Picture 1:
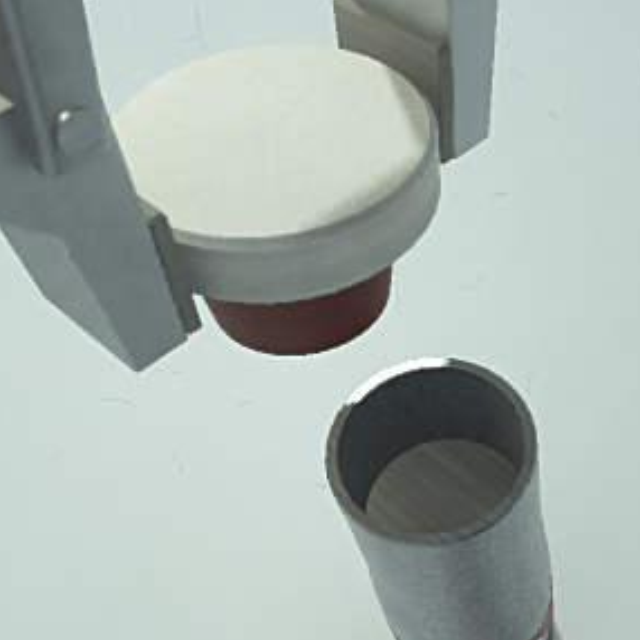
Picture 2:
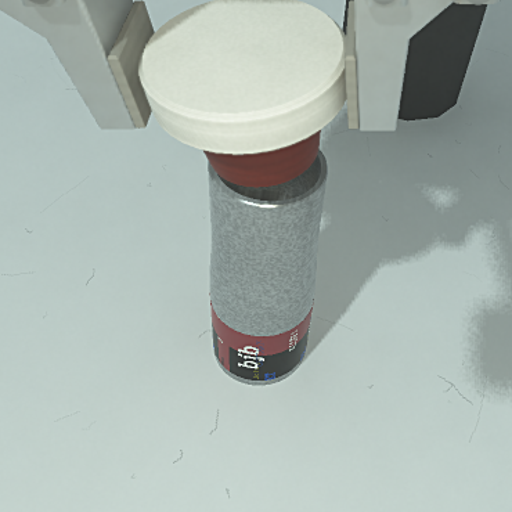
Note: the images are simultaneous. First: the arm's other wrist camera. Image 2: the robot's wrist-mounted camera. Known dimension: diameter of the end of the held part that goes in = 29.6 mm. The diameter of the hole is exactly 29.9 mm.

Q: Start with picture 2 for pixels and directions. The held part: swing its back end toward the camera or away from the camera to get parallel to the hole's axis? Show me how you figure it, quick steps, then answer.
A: If it were straight, the held part would be seen about 50° from end-on
It's seen about 48° from end-on
Its back end leans 50 - 48 = 2° toward the camera, so its lower end points away from the camera
Final answer: away

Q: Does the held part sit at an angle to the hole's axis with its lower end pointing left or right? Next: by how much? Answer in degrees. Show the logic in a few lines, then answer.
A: Lower end at [264, 146]
20 mm back along its center line: [249, 74]
If it were straight, that would be at [266, 72]
The difference has a component of 17.5 px left
At about 4.94 px/mm, that's 17.5 / 4.94 = 3.5 mm
Its back end leans asin(3.5 / 20) = 10° that way, so its lower end points right
Final answer: 10° right

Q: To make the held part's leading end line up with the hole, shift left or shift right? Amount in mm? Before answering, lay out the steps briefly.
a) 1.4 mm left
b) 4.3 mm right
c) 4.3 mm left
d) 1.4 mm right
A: Lower end at [264, 146], hole at [268, 163]
Gap along the axis ≈ 23.7 mm
Pushed straight in, it lands at [261, 216]
Its miss has a component of 5.2 px left
Scale that way ≈ 3.72 px/mm
Offset = 5.2 / 3.72 = 1.4 mm
Final answer: d

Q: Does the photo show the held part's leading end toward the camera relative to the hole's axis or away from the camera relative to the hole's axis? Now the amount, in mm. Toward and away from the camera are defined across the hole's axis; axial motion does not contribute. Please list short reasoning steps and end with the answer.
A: Picture 2: lower end at [264, 146], hole at [268, 163]
Picture 1: lower end at [301, 290], hole at [430, 446]
Let g be the gap along the axis, d the offset away from picture 2's camera, and s the offset to the right in picture 2
s ≈ -1.4 mm
In picture 2 it looks 3.7 mm out along the axis: 0.74 g + 0.67 d = 3.7
In picture 1 it looks 26.2 mm out along the axis: 0.48 g - 0.67 d - 0.56 s = 26.2
Solving: g = 23.9 mm, d = -20.8 mm
Final answer: 20.8 mm toward

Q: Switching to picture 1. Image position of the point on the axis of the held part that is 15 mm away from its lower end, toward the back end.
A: [283, 206]

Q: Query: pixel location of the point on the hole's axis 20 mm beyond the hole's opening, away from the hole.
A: [412, 378]

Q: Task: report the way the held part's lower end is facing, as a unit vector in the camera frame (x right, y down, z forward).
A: [0.01, 0.61, 0.79]

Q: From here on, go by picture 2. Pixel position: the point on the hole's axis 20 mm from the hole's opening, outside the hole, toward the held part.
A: [271, 105]

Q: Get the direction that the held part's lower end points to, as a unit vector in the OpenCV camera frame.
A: [0.01, 0.61, 0.79]

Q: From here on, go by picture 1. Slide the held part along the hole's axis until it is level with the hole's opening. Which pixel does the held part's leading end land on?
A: [335, 378]
